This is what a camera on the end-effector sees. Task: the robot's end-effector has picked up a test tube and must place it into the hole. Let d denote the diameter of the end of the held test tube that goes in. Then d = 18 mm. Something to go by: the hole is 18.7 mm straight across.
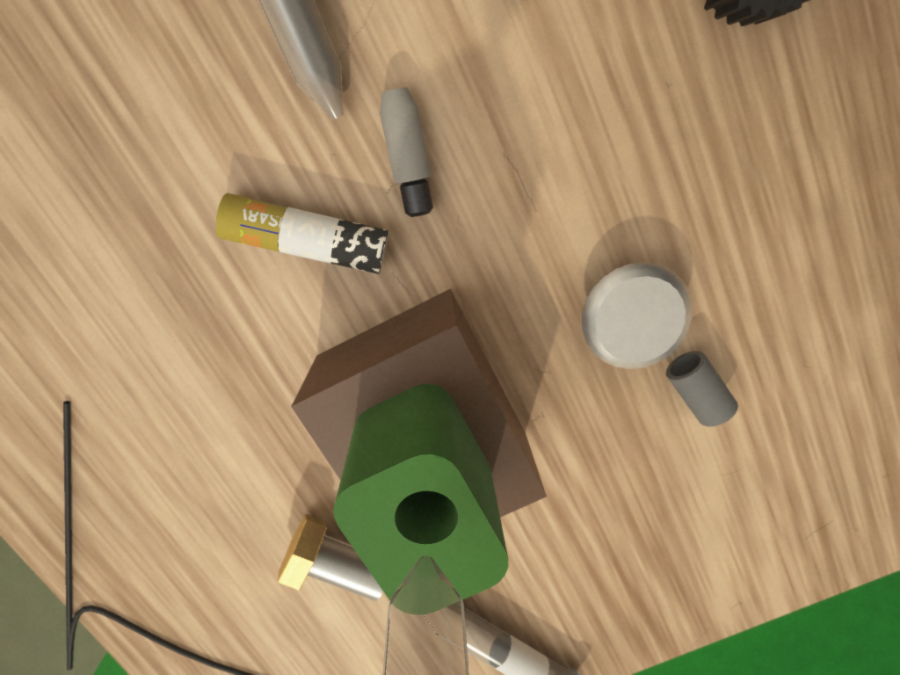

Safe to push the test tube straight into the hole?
Yes. It's lined up and straight, so guide it straight in.
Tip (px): (426, 562)
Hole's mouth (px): (426, 518)
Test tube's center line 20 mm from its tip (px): (426, 622)
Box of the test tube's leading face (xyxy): [417, 555, 434, 569]
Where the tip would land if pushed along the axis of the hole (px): (426, 517)
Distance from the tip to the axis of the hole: 0.1 mm
